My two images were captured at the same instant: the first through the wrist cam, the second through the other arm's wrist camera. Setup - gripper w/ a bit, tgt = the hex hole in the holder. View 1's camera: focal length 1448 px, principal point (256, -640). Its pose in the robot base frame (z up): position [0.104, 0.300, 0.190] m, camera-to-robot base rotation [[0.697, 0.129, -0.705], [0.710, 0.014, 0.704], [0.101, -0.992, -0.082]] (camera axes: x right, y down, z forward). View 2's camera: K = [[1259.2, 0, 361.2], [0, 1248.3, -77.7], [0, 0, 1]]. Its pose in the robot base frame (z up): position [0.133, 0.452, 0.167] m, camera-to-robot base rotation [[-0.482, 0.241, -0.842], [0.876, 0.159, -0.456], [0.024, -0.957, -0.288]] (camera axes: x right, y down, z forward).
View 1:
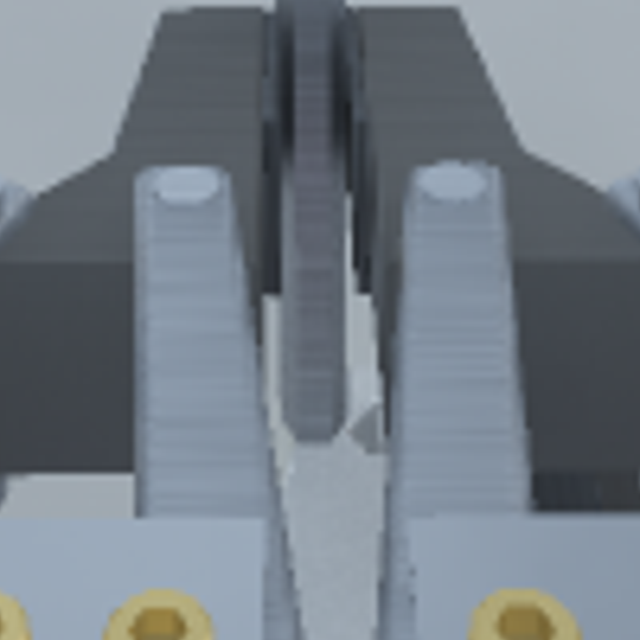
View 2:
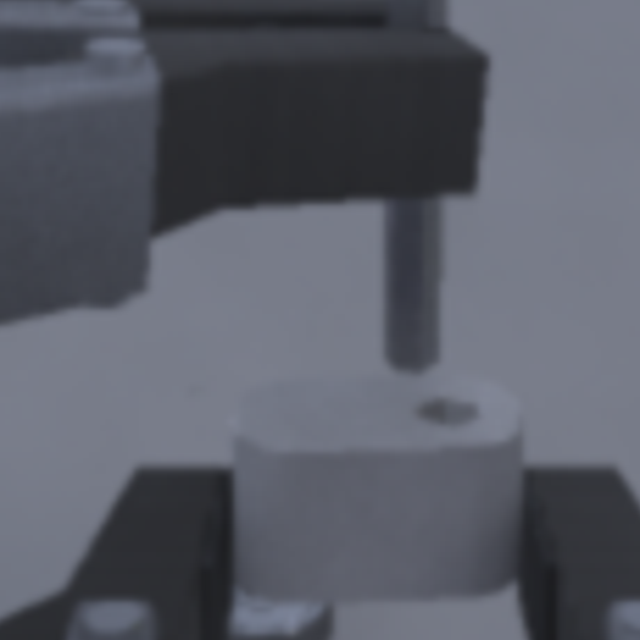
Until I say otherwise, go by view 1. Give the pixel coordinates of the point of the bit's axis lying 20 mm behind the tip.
(312, 218)
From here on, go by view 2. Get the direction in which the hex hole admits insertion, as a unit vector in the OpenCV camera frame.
[0.00, 1.00, 0.06]
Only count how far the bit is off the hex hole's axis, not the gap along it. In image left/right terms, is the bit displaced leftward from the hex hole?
Yes
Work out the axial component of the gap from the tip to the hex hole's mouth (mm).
2.6
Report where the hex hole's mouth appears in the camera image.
(448, 408)
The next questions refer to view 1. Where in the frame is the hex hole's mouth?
(387, 425)
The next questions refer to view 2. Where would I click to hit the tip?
(410, 361)
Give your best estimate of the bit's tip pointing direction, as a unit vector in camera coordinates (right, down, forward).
[-0.01, 0.98, 0.18]
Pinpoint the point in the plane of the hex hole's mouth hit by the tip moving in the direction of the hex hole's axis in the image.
(410, 384)
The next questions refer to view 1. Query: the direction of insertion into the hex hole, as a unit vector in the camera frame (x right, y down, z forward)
[0.13, 0.99, 0.03]
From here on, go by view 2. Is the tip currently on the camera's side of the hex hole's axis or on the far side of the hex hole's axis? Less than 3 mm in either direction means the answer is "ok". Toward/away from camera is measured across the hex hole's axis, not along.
Far side
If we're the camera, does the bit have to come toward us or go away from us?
toward us
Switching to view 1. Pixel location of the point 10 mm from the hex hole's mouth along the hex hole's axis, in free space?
(374, 323)
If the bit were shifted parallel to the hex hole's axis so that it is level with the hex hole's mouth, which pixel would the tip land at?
(317, 449)
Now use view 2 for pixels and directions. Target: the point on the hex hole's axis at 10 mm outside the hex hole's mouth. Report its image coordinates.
(449, 316)
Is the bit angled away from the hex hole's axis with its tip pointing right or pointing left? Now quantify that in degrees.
1° left
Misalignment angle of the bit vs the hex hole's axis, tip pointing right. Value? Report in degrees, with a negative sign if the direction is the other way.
-1
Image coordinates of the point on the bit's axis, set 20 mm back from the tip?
(414, 191)
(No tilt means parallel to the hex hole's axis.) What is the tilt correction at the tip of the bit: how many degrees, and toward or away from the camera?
7° toward the camera
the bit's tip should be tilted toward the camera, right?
yes
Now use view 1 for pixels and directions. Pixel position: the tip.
(313, 423)
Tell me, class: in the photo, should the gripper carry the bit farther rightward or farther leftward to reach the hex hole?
It should carry it farther rightward.
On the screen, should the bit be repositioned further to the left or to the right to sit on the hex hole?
It should be repositioned further to the right.
